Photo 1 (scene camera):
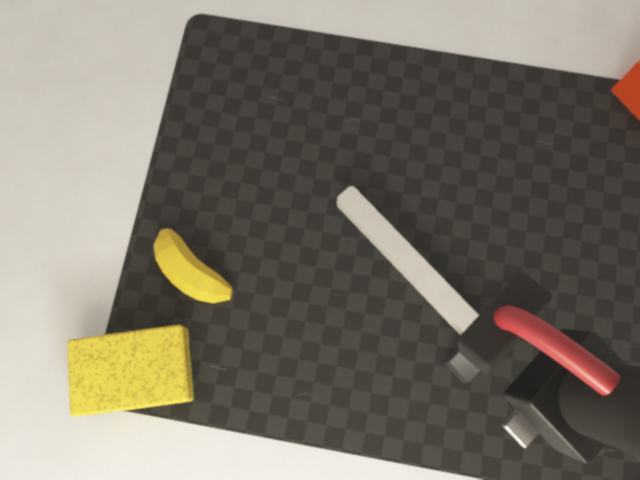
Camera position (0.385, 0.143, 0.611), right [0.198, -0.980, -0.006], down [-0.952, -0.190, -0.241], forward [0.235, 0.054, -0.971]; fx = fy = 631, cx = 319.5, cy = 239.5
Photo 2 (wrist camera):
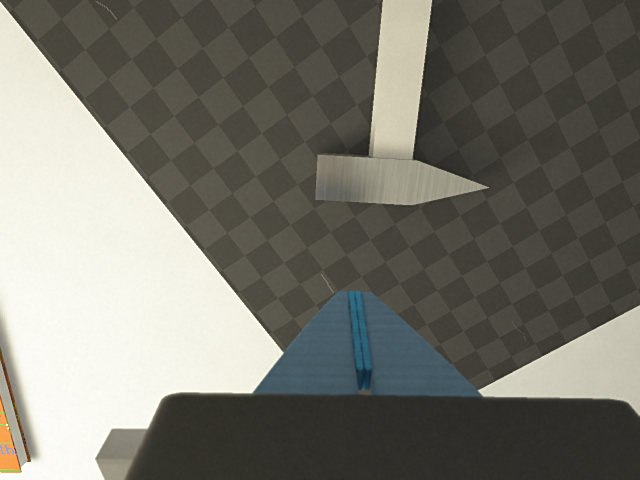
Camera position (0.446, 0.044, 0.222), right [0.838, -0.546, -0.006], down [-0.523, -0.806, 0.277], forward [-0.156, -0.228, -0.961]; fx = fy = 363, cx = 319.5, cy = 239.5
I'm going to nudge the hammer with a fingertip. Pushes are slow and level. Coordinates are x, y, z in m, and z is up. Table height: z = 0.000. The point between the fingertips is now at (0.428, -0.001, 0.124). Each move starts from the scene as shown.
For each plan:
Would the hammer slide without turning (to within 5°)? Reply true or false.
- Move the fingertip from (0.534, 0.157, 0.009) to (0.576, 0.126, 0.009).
false
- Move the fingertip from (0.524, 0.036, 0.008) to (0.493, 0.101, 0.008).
false
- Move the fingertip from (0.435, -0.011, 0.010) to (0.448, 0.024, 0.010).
false
